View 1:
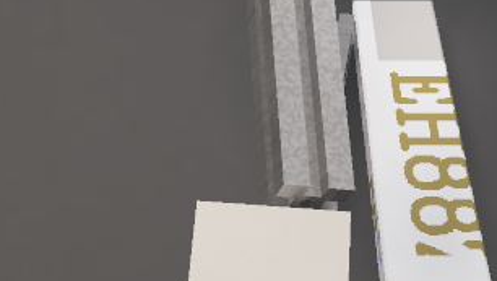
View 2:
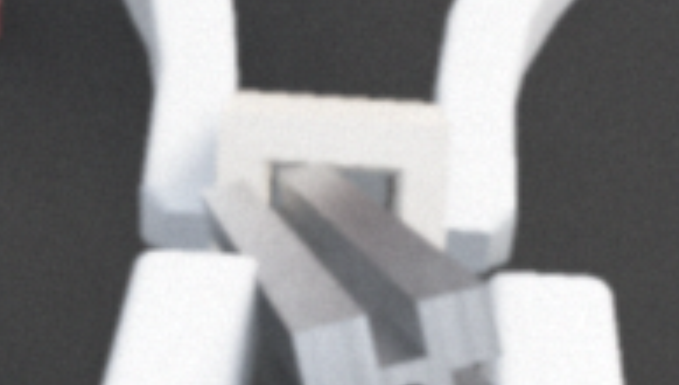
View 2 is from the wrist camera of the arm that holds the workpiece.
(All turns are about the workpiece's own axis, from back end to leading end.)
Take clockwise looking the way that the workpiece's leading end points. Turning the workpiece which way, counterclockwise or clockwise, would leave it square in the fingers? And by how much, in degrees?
clockwise, 16°
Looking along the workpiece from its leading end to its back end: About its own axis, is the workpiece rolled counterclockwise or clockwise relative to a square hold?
clockwise
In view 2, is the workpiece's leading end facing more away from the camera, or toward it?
away
